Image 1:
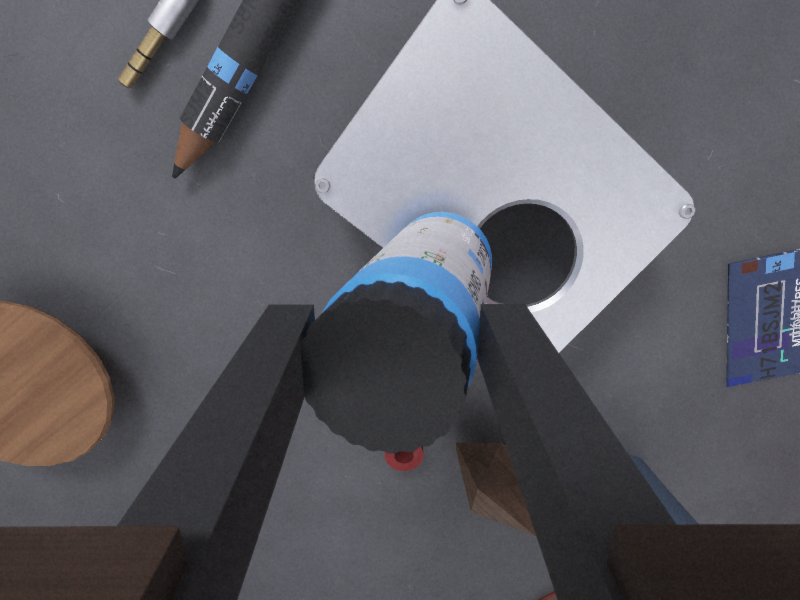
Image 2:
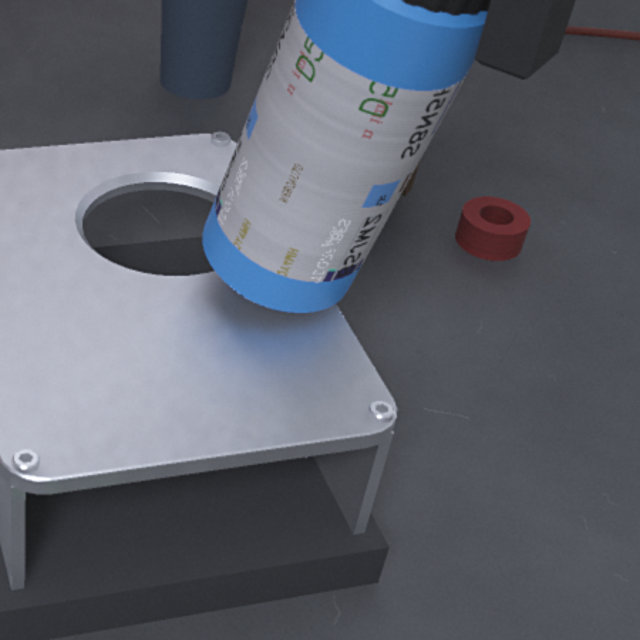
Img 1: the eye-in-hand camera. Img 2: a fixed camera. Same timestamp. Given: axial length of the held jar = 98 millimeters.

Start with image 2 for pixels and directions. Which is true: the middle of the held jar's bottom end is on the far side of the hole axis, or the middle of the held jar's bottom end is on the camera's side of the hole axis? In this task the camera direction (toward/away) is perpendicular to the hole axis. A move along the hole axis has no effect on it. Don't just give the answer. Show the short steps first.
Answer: Image 2: leading end at (274, 260), hole at (166, 221)
Image 1: leading end at (442, 260), hole at (524, 258)
Let g be the gap along the axis, d the offset away from image 2's camera, and s the offset to the right in image 2
s ≈ 29.6 mm
In image 2 it looks -7.1 mm out along the axis: 0.83 g + 0.56 d - 0.03 s = -7.1
In image 1 it looks -21.6 mm out along the axis: 0.36 g + 0.9 d - 0.26 s = -21.6
Solving: g = 4.0 mm, d = -17.1 mm
=> Camera's side

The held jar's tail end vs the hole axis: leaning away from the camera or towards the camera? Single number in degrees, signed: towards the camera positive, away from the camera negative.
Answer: 6

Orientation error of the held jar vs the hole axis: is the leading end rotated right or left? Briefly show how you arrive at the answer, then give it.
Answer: Leading end at (274, 260)
50 mm back along its center line: (349, 102)
If it were straight, that would be at (306, 80)
The difference has a component of 44.5 px right
At about 4.45 px/mm, that's 44.5 / 4.45 = 10.0 mm
Its tail end leans asin(10.0 / 50) = 12° that way, so its leading end points left
=> Left

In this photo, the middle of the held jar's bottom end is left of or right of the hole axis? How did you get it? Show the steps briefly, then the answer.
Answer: Leading end at (274, 260), hole at (166, 221)
Gap along the axis ≈ 4.2 mm
Pushed straight in, it lands at (272, 273)
Its miss has a component of 112.6 px right
Scale that way ≈ 3.81 px/mm
Offset = 112.6 / 3.81 = 29.6 mm
=> Right
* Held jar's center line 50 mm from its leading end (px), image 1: (419, 302)
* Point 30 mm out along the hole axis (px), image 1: (545, 281)
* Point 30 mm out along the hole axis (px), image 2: (176, 121)
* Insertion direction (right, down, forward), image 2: [-0.06, 0.72, 0.69]
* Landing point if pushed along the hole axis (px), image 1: (441, 257)
